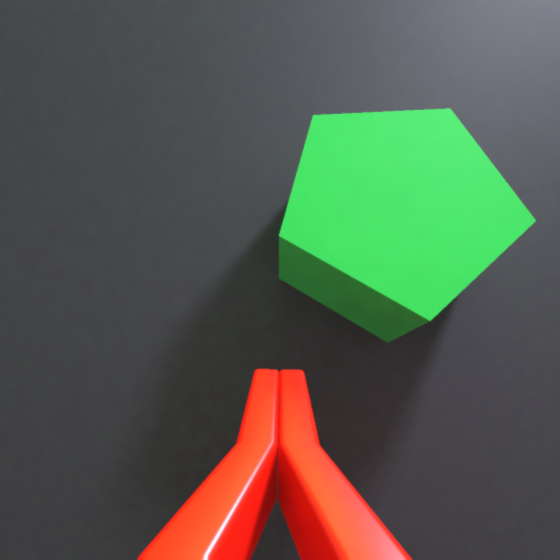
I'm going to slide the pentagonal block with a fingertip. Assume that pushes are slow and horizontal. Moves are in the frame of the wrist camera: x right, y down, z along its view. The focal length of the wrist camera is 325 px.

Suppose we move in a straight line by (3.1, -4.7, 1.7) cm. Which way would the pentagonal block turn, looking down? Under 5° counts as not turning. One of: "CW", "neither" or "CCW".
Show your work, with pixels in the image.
The push goes from (278, 398) to (374, 235).
In the image, it goes mostly up.
The center of mass is at (383, 221).
The push's line passes through the center of mass.
Pushing up, through the center of mass, slides it with almost no turn.
Answer: neither
